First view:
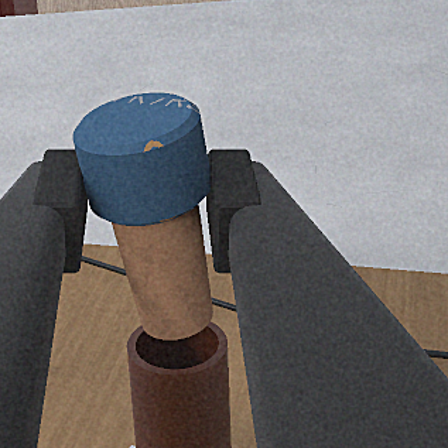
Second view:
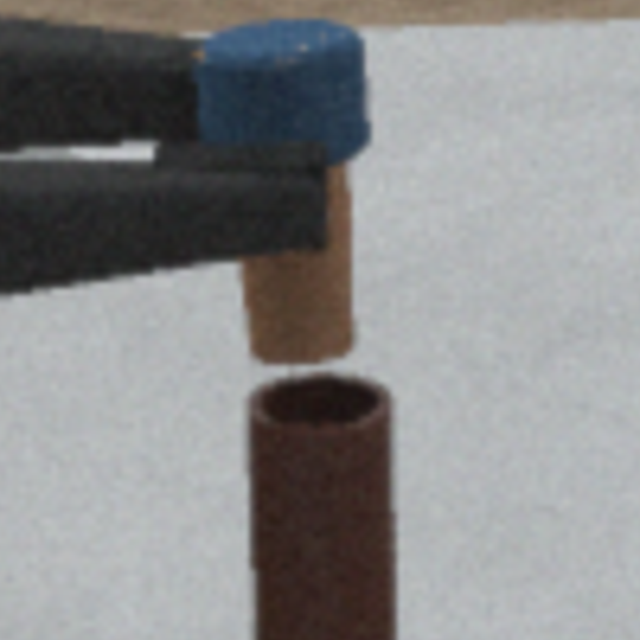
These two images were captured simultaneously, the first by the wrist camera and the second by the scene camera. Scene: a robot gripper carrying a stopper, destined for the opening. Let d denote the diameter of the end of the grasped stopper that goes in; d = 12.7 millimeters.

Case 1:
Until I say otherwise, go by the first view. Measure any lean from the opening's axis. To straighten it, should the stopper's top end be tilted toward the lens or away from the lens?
Away from the lens, 3 degrees.

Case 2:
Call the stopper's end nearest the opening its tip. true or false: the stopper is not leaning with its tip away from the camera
false

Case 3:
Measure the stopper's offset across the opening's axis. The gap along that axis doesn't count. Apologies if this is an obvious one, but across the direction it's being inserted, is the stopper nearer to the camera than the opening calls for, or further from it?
nearer

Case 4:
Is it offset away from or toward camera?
Toward

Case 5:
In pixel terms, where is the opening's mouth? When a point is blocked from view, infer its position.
(177, 343)

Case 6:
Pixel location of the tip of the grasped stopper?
(177, 316)

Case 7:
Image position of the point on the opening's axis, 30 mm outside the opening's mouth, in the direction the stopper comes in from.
(166, 169)

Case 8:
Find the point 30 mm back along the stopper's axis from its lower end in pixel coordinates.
(140, 142)

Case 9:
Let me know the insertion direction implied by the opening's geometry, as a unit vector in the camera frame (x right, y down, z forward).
[0.06, 0.91, 0.41]

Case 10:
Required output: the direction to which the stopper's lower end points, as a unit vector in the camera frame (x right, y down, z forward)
[0.18, 0.88, 0.44]

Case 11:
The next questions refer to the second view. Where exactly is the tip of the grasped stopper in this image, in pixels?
(302, 350)

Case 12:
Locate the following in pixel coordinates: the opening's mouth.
(319, 402)

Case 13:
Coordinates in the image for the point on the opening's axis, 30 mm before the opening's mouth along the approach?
(311, 137)

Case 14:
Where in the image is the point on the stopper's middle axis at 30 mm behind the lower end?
(281, 74)

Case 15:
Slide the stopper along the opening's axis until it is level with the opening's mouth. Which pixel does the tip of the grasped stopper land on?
(303, 403)

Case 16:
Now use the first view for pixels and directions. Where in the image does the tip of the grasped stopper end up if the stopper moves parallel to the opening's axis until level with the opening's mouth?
(179, 349)

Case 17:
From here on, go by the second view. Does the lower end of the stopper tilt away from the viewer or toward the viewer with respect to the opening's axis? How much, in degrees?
Toward, 7°

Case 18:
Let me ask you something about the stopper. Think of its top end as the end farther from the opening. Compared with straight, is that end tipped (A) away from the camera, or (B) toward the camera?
A

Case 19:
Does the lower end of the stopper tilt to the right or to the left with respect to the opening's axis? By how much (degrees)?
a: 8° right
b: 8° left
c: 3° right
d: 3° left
c

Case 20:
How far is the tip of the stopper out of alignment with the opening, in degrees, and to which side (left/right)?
3 degrees, right
